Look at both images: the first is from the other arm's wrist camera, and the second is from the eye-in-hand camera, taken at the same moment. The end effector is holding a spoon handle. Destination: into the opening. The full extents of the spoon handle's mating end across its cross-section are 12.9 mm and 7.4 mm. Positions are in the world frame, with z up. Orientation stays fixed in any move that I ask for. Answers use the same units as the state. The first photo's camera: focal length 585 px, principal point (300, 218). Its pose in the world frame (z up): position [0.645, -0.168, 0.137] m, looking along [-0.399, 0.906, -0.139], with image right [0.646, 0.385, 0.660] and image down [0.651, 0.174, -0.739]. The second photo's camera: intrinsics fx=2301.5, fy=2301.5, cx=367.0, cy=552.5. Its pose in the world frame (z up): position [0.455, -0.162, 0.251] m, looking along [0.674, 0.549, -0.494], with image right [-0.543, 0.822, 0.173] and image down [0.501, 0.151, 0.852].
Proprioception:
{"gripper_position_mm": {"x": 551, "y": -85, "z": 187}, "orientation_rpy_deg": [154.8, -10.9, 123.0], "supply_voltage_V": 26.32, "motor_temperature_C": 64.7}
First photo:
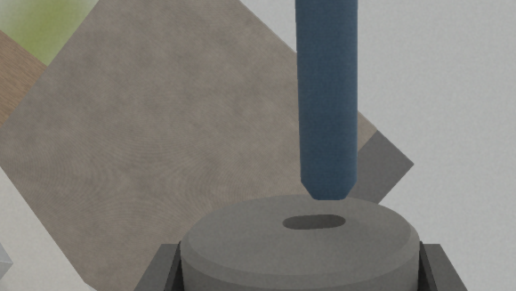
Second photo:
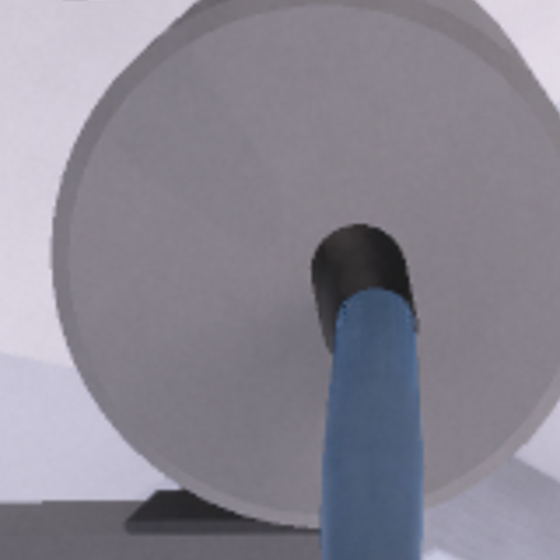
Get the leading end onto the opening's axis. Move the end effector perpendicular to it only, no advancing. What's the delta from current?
{"x": -2, "y": -2, "z": -3}
